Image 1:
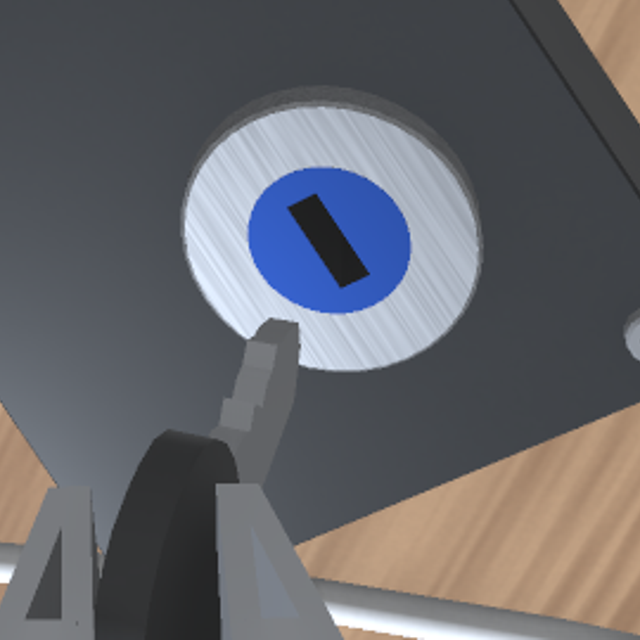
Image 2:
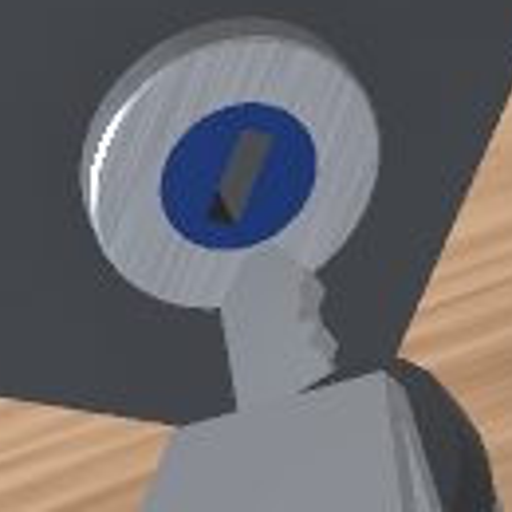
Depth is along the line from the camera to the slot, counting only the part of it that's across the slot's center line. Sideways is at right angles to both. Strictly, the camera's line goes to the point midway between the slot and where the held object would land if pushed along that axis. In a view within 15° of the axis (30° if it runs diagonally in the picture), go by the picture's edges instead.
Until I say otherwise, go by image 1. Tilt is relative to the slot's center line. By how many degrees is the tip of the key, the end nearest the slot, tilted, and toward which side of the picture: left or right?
10° to the right
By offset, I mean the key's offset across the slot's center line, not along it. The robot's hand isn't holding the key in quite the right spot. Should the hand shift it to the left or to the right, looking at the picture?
It should shift it to the right.
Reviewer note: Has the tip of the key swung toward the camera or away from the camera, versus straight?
The tip has swung 8° toward the camera.
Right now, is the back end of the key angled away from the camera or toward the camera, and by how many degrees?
Away from the camera, 8 degrees
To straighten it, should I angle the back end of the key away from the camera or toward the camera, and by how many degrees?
Toward the camera, 8 degrees
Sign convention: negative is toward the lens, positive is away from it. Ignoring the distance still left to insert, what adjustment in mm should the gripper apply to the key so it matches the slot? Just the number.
-1.1
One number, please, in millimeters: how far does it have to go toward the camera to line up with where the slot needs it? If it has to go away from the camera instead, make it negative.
+1.1 mm
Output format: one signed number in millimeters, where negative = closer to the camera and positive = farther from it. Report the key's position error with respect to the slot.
1.1
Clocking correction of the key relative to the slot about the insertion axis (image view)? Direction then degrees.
CCW 30 deg
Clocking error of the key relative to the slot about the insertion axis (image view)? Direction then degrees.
CW 30 deg
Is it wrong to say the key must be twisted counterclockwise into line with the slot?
No
